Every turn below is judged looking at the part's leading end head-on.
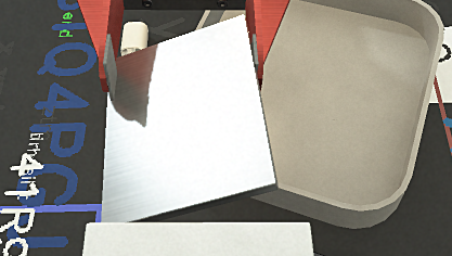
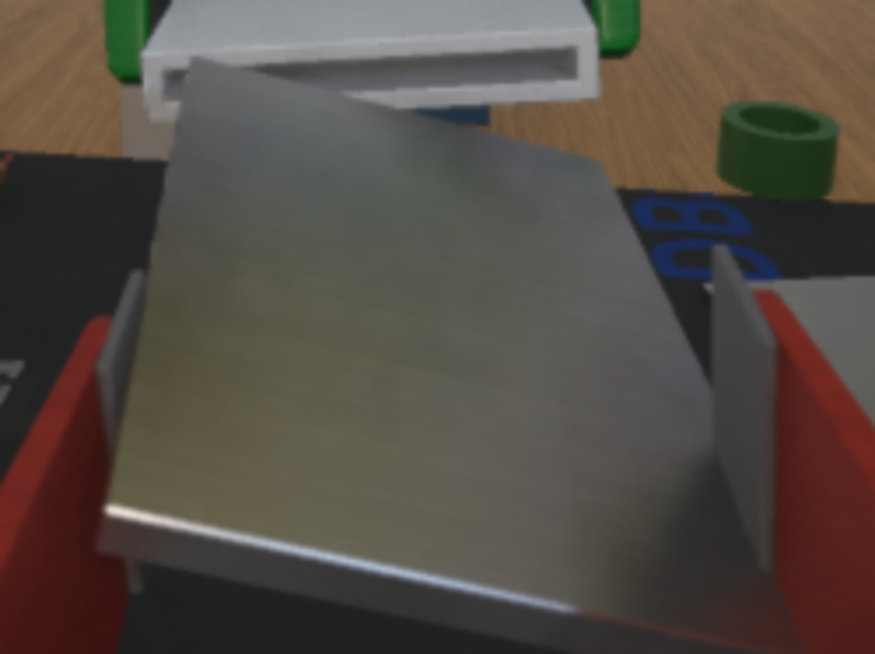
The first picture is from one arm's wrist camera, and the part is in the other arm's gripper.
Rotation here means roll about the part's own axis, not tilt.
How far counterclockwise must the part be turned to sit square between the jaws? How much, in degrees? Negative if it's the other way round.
-21
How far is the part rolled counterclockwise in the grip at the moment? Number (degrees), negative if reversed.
+21
